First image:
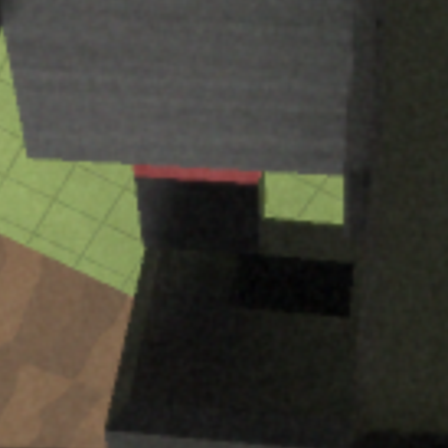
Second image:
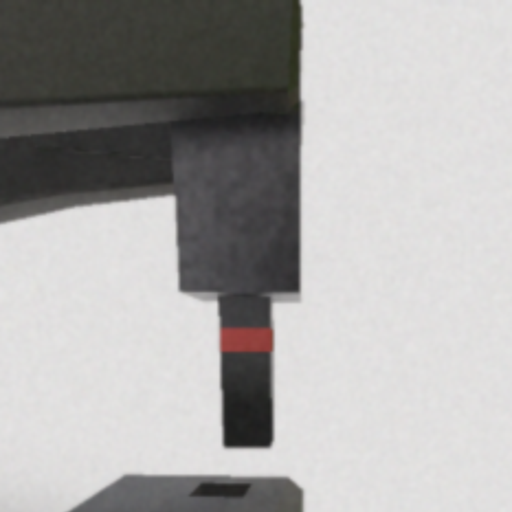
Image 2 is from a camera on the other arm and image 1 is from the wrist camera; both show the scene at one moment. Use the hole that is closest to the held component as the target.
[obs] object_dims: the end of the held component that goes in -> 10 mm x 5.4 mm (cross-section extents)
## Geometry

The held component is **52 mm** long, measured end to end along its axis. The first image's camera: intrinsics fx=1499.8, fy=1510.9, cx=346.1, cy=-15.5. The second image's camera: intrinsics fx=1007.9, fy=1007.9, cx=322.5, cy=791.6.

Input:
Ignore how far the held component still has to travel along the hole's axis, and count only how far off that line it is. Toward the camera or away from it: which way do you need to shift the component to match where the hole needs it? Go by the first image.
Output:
Toward
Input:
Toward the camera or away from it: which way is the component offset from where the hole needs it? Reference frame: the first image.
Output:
Away
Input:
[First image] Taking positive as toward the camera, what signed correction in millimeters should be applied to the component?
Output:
+3.6 mm
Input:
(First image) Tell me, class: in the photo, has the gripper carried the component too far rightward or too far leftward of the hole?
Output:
It has carried it too far leftward.
